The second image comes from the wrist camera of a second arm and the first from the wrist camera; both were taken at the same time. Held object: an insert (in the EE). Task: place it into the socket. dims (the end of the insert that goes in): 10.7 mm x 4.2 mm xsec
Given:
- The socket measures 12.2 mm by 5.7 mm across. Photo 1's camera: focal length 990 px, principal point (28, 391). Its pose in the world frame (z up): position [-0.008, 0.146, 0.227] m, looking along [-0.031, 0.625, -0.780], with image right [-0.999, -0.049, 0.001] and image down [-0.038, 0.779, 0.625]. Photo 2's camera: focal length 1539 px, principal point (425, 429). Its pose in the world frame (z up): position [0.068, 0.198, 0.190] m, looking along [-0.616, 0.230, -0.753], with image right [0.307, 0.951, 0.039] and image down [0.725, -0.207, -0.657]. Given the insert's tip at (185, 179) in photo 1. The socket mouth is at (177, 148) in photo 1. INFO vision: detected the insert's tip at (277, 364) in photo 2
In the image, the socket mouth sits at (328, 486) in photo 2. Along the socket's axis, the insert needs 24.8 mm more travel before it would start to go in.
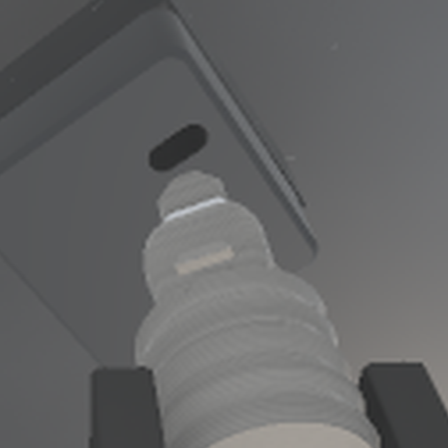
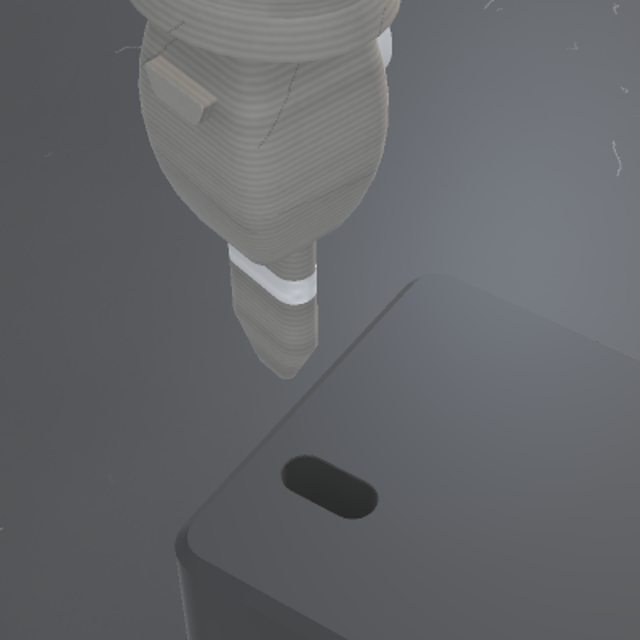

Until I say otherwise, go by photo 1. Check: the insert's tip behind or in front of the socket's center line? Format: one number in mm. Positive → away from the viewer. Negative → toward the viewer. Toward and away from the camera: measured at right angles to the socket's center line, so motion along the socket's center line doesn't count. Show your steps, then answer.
Photo 1: leading end at (185, 179), socket at (177, 148)
Photo 2: leading end at (277, 364), socket at (328, 486)
Let g be the gap along the axis, d the offset away from photo 1's camera, and s the offset to the right in photo 1
s ≈ 0.0 mm
In photo 1 it looks 5.2 mm out along the axis: 0.44 g + 0.9 d = 5.2
In photo 2 it looks 12.5 mm out along the axis: 0.63 g + 0.47 d + 0.62 s = 12.5
Solving: g = 24.4 mm, d = -6.2 mm
So: -6.2

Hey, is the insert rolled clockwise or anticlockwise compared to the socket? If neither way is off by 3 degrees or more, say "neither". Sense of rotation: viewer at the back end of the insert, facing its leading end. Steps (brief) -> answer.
Across its leading end, its midline runs from (172, 184) to (199, 174)
Matched to the socket, that would run from (173, 187) to (198, 171)
So it's rolled about 15° clockwise
So: Clockwise
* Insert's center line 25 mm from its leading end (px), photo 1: (207, 257)
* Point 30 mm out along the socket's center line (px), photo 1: (199, 226)
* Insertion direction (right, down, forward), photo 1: [0.00, -0.63, 0.78]
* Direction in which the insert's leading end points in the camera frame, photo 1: [0.00, -0.63, 0.78]
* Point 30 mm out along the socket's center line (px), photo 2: (326, 300)
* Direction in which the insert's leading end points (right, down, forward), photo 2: [-0.04, 0.66, 0.75]
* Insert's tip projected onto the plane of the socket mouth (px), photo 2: (284, 513)
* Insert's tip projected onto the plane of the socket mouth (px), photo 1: (169, 118)
